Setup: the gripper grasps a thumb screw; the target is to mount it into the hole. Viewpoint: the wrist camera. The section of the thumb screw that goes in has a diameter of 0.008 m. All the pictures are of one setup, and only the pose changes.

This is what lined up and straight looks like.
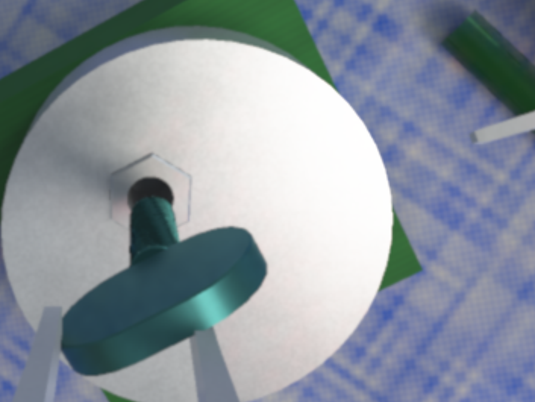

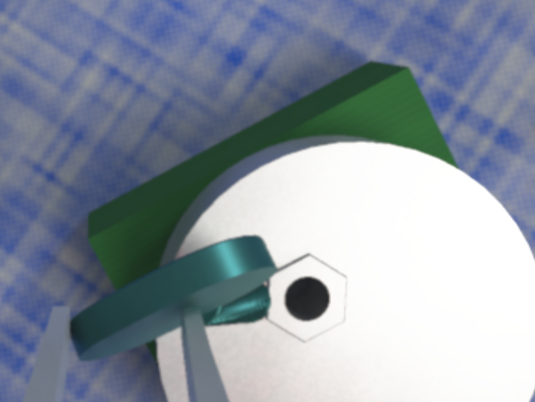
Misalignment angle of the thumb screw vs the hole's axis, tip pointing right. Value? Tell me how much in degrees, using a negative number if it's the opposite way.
25
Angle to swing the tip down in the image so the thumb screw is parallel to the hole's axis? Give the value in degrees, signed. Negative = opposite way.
-12
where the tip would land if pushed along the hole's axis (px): [240, 283]

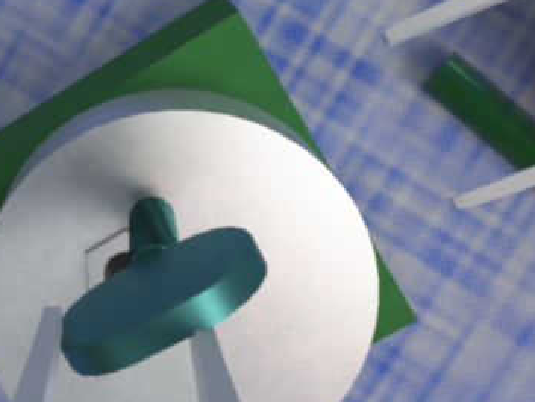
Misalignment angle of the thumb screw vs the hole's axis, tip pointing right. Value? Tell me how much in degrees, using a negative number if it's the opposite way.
0
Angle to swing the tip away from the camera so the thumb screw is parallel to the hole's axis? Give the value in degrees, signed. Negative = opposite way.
0
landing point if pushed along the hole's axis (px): [151, 212]

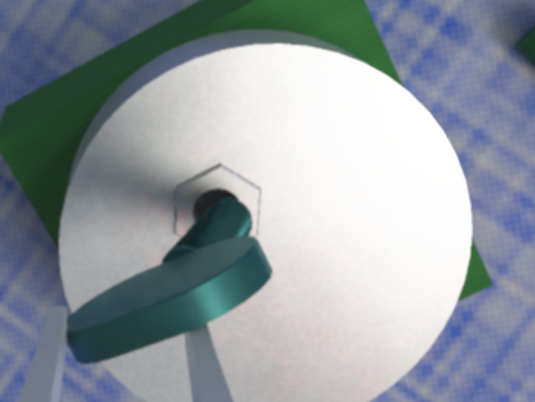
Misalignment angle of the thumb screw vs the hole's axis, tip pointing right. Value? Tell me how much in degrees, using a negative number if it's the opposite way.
20
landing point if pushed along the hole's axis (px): [227, 212]

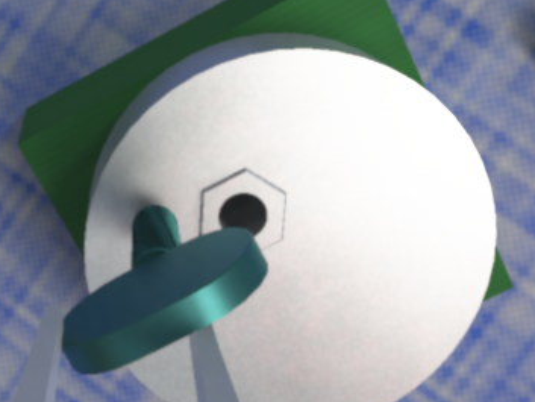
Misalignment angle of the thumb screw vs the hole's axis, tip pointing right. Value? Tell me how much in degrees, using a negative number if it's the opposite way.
0
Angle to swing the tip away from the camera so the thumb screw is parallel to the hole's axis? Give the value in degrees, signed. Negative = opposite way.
-3
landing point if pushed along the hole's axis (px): [154, 222]

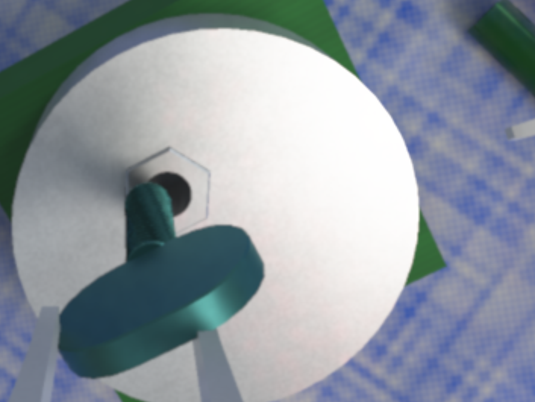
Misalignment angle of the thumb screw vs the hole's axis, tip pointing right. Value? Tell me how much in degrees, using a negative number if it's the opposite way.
0
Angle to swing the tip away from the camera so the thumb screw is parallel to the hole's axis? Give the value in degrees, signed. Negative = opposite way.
3
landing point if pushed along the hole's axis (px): [146, 194]
